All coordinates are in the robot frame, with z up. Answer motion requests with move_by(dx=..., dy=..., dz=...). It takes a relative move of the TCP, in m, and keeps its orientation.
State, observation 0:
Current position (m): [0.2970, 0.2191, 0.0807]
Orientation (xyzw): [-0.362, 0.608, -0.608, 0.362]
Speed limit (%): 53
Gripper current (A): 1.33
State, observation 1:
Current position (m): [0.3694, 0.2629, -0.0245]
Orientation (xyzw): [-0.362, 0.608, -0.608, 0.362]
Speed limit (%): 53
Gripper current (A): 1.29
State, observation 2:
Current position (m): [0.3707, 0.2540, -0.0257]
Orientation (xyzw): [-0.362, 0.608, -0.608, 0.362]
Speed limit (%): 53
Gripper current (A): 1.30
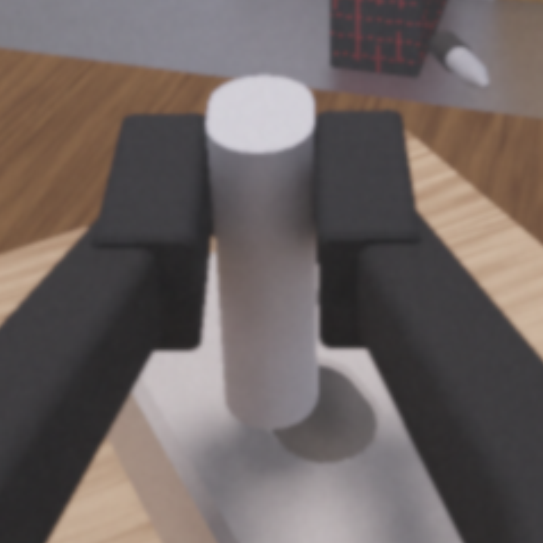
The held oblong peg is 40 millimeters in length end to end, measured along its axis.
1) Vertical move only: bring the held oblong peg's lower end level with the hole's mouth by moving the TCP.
move_by(dx=0.0000, dy=0.0000, dz=-0.0077)
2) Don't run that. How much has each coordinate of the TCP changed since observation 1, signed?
[0.0013, -0.0089, -0.0012]
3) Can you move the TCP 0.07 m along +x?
move_by(dx=0.0700, dy=0.0000, dz=0.0000)
